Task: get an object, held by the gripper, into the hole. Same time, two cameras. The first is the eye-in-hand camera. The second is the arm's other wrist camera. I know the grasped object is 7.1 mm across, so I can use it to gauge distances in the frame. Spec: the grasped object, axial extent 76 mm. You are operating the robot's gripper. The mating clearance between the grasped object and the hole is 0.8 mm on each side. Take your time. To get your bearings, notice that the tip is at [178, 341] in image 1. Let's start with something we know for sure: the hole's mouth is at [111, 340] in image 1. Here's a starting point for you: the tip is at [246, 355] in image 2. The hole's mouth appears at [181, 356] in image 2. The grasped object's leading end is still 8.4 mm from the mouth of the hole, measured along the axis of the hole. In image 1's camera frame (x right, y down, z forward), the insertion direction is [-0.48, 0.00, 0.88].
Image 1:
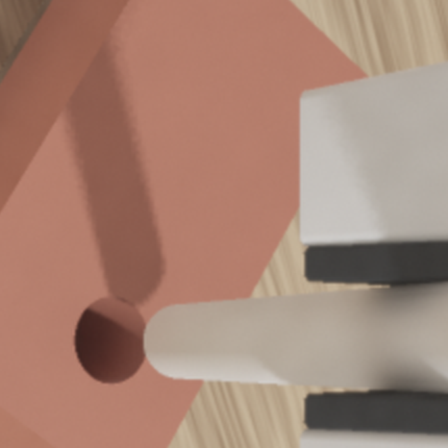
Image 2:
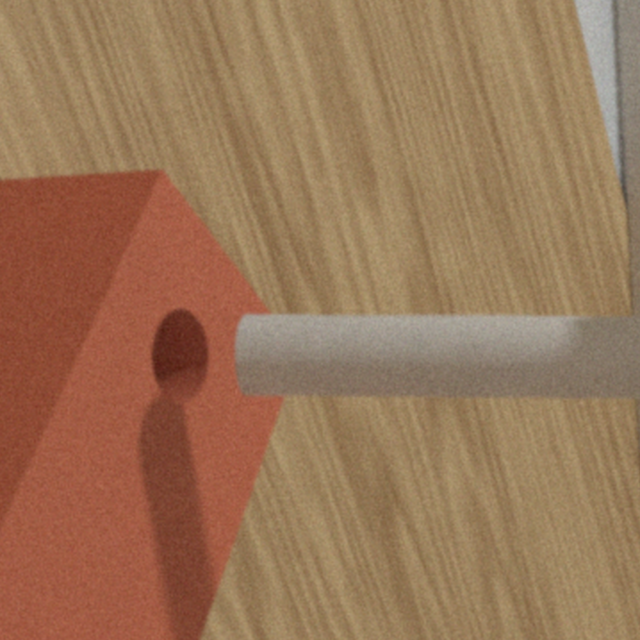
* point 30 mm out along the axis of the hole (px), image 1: [303, 340]
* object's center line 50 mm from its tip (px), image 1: [407, 338]
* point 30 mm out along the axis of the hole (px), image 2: [482, 356]
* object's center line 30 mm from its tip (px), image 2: [587, 357]
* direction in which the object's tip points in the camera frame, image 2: [-1.00, -0.01, 0.08]
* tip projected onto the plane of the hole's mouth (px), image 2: [166, 355]
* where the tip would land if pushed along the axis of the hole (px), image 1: [130, 341]

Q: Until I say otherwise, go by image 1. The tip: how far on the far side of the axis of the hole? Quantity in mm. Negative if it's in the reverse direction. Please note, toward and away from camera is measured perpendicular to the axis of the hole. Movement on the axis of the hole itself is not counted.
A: +2.3

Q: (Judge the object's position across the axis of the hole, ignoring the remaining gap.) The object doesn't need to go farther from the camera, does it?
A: No, it doesn't.

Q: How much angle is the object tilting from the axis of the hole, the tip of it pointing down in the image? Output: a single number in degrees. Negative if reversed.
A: 0

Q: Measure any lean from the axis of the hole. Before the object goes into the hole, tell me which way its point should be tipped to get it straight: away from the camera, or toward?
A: Toward

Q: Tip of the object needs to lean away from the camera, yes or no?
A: No

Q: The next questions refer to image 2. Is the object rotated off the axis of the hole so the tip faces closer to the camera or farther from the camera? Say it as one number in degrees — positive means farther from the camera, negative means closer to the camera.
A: -17
